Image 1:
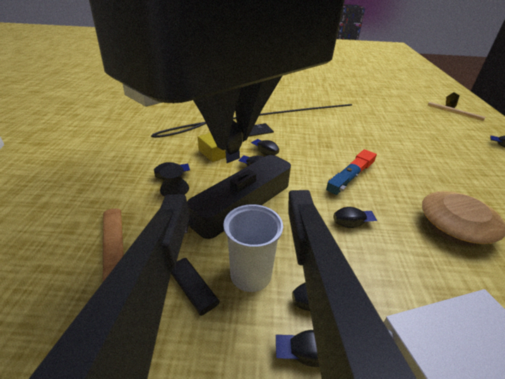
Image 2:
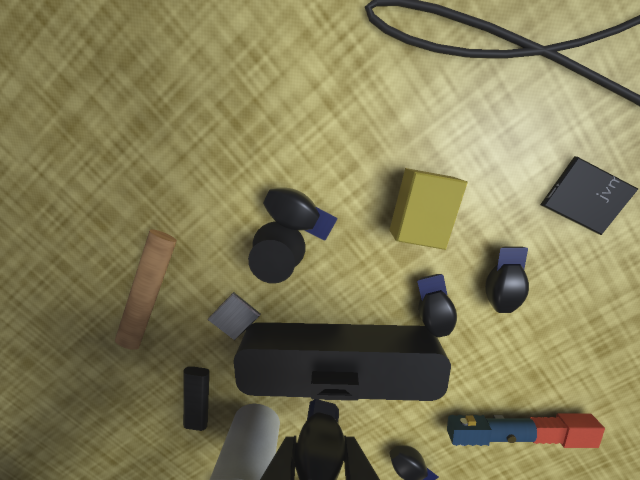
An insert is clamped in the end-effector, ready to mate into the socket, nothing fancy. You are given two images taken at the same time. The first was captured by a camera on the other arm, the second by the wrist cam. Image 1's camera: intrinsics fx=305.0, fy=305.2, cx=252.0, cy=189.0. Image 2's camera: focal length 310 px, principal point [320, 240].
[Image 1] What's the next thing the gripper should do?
Swing the insert's back end 3° to the right, pivoting on its tip. Turn it 13° anticlockwise, as seen from its back end. Shift the insert 7.4 mm to the right and 2.2 mm toward the viewer. Then push it straight in.
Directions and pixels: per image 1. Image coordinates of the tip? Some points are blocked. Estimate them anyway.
[232, 160]
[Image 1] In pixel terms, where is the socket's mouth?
[243, 176]
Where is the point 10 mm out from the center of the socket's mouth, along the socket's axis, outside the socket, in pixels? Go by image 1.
[243, 164]
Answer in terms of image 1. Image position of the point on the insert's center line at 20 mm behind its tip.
[230, 134]
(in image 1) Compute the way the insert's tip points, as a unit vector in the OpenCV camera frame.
[0.02, 0.77, 0.64]
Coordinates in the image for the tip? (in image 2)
[325, 403]
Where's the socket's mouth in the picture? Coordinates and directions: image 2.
[334, 392]
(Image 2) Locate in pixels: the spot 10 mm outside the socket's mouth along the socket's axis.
[335, 413]
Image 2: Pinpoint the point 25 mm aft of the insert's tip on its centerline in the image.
[317, 473]
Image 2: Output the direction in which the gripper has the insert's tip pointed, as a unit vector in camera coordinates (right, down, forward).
[0.10, -0.30, 0.95]
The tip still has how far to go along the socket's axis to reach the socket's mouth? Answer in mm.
12.0 mm
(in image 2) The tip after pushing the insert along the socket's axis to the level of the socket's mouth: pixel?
[325, 378]
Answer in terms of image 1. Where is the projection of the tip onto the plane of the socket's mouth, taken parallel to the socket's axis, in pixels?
[232, 174]
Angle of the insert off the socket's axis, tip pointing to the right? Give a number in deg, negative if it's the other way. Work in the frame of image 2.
3
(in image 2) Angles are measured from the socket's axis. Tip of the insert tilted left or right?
Right
